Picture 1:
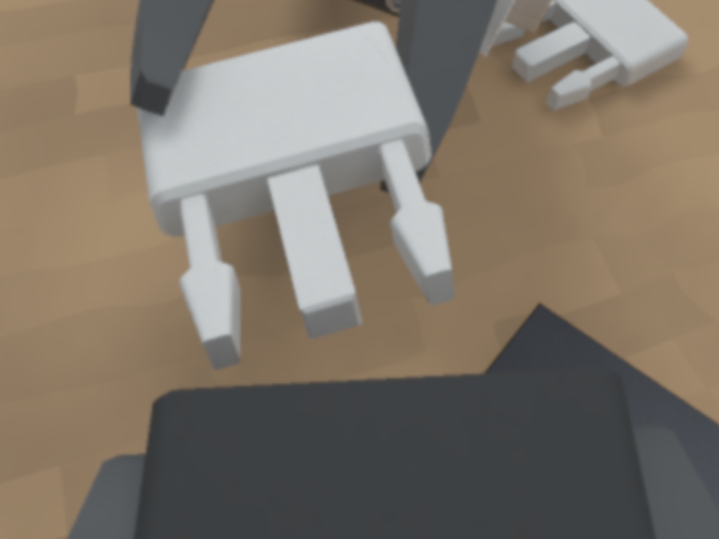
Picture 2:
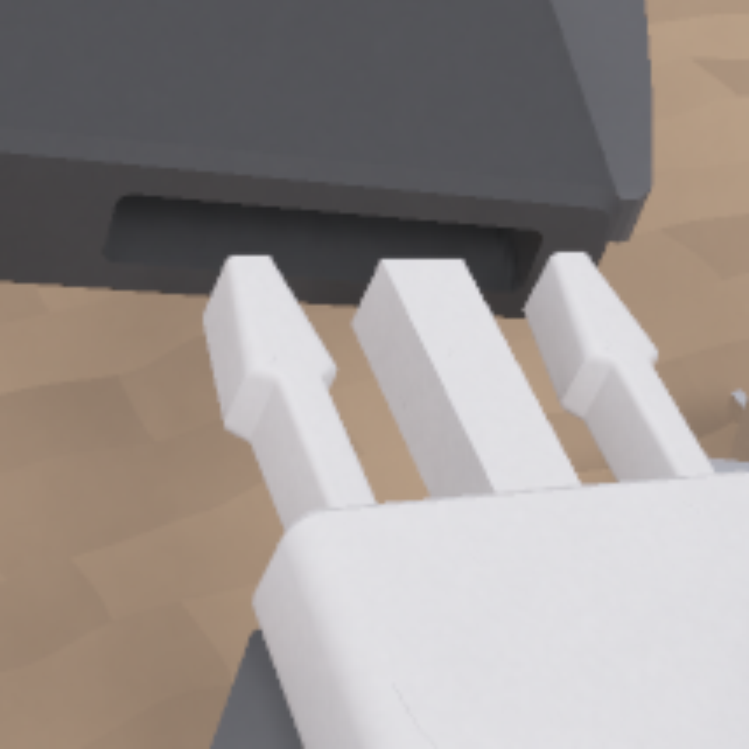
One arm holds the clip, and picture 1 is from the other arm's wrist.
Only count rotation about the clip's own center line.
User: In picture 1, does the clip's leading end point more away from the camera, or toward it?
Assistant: Toward
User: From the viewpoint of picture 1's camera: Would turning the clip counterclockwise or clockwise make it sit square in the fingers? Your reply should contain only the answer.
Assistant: Clockwise
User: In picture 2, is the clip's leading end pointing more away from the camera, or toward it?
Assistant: Away
